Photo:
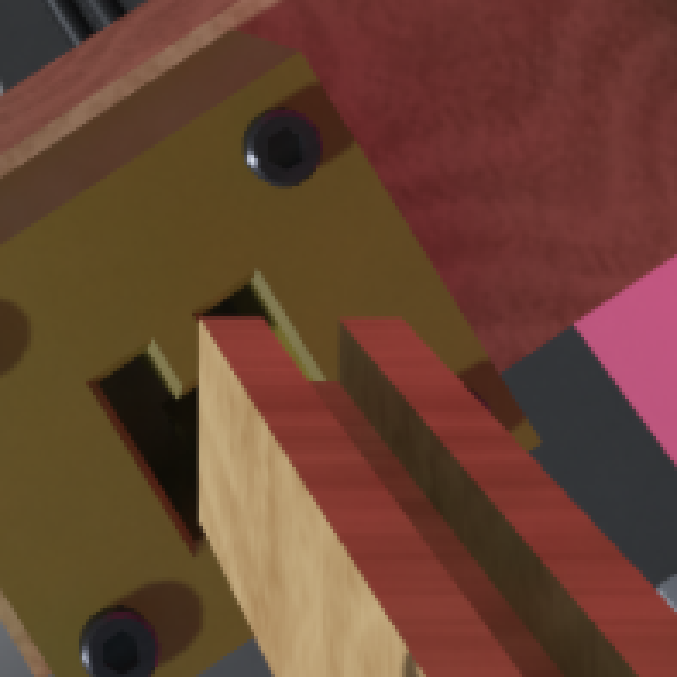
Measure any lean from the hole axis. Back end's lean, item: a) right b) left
b
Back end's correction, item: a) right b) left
a
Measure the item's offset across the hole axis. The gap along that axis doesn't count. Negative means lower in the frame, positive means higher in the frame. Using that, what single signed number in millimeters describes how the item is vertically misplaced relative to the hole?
+3.7 mm
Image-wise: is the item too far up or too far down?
Too far up
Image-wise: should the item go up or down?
Down
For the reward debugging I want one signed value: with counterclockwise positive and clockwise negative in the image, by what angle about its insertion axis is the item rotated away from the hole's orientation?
-31.6°
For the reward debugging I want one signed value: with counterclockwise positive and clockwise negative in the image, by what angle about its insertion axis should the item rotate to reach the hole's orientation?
31.6°
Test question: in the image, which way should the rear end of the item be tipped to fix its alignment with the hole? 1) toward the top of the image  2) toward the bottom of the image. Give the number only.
1
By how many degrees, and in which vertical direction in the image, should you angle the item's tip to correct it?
3.5° down
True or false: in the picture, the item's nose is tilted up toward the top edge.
True
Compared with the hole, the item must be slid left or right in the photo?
Left
